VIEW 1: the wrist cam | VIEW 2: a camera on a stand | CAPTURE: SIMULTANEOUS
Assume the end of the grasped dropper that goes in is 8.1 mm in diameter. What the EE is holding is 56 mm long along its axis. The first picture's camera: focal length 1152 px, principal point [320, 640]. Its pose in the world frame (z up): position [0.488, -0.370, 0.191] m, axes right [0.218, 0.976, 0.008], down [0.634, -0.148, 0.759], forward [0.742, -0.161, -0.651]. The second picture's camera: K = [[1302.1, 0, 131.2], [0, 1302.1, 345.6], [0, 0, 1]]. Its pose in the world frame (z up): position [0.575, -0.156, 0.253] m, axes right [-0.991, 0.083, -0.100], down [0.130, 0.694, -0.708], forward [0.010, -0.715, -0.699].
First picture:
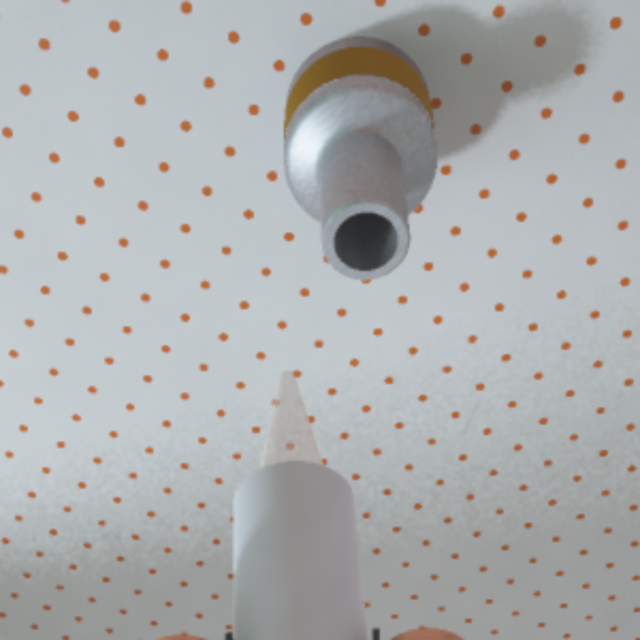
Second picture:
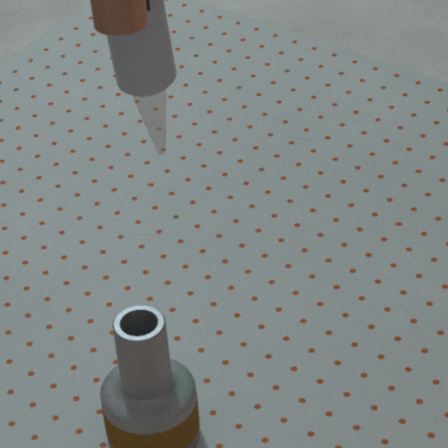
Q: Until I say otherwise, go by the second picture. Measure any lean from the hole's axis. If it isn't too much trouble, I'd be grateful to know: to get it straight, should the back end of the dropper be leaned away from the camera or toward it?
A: Away
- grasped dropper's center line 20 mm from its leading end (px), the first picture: [293, 503]
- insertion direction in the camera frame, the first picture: [-0.01, -0.76, 0.65]
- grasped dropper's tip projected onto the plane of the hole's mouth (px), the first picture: [290, 191]

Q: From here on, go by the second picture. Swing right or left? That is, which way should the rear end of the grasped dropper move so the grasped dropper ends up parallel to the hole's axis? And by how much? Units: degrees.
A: 4 deg right

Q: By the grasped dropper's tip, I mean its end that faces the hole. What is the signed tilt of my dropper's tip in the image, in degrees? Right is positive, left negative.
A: 4°

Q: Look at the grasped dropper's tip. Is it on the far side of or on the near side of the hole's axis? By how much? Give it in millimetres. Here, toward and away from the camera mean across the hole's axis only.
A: 9 mm to the far side

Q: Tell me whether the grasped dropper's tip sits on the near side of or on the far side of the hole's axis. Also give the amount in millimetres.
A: 9 mm to the far side
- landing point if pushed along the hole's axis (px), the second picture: [176, 292]
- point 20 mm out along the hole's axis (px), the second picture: [130, 259]
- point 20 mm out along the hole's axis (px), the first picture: [371, 323]

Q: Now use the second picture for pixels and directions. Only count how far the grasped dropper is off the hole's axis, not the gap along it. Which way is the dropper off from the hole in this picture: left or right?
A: right
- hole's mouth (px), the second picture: [138, 322]
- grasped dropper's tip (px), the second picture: [161, 153]
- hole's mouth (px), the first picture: [365, 242]
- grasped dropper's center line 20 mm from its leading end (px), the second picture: [146, 78]
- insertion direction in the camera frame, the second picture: [0.10, 0.71, 0.70]
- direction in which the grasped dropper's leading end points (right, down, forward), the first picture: [-0.05, -0.80, 0.60]
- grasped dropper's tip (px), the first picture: [287, 376]

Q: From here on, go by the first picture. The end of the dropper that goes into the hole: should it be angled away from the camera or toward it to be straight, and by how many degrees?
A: Away from the camera, 4°

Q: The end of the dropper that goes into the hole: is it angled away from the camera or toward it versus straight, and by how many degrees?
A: Toward the camera, 4°

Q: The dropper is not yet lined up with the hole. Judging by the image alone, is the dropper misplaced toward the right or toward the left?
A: Toward the left

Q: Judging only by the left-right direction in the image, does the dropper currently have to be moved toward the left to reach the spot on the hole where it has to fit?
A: No
